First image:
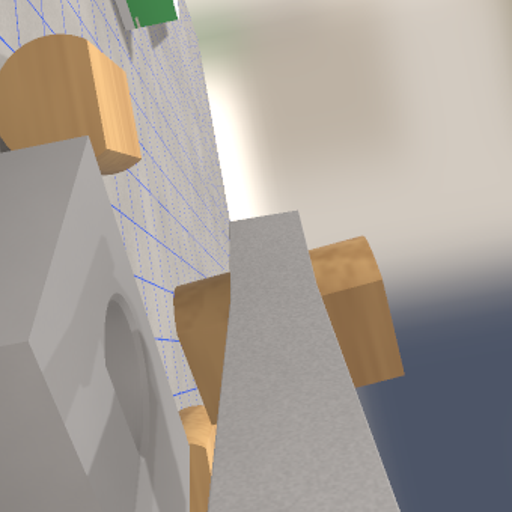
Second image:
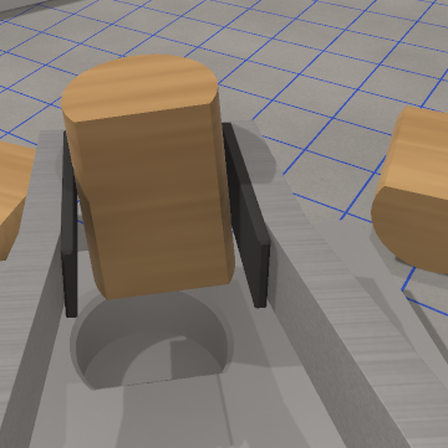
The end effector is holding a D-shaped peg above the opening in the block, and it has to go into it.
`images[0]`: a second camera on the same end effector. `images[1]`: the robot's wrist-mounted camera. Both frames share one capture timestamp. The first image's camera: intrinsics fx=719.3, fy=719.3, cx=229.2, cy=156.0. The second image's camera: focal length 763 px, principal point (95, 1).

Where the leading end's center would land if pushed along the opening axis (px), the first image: (137, 365)
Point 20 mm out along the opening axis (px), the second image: (145, 249)

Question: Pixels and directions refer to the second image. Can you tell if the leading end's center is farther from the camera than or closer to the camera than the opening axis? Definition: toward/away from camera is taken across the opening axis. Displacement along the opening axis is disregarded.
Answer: Farther

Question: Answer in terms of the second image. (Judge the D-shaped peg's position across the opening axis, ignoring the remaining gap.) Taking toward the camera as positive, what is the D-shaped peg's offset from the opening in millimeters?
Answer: -6.9 mm
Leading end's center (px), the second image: (163, 262)
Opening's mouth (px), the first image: (129, 376)
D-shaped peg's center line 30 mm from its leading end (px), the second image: (142, 117)

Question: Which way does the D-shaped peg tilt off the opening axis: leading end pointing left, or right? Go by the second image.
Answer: Right

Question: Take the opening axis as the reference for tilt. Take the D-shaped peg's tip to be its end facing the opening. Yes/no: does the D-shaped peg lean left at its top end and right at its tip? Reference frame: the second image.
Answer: yes

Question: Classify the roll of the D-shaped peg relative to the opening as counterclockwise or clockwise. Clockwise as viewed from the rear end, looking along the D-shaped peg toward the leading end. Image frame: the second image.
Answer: Clockwise

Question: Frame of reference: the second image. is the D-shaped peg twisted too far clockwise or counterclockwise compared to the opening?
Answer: clockwise
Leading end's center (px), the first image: (194, 354)
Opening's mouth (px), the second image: (150, 338)
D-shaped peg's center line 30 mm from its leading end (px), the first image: (355, 311)
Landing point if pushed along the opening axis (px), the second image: (165, 308)
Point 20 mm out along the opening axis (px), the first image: (243, 355)

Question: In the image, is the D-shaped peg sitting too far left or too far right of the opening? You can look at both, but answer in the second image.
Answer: Right

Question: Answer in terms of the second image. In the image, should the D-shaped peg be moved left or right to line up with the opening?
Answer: Left

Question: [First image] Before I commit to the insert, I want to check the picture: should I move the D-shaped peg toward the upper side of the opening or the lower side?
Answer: Move it toward the lower side in the picture.

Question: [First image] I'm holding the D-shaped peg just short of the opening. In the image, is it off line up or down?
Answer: up
